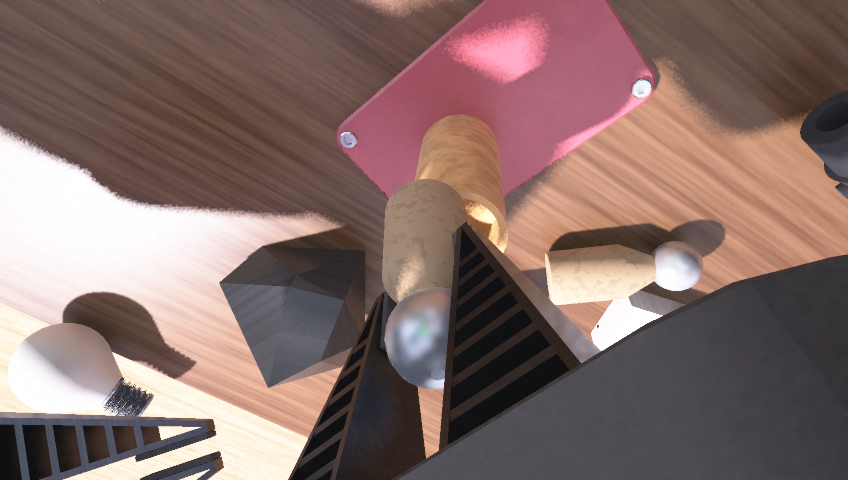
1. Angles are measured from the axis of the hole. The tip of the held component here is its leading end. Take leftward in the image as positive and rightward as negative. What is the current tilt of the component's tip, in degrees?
6°

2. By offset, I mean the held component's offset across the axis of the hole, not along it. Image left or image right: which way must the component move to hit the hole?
Image right

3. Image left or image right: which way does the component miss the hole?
Image left

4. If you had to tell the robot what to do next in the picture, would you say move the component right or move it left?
I'd say move it right.

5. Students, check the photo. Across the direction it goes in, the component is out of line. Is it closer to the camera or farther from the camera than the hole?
Closer

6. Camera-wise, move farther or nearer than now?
Farther

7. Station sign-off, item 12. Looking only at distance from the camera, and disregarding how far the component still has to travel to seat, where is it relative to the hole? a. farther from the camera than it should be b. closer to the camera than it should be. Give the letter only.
b
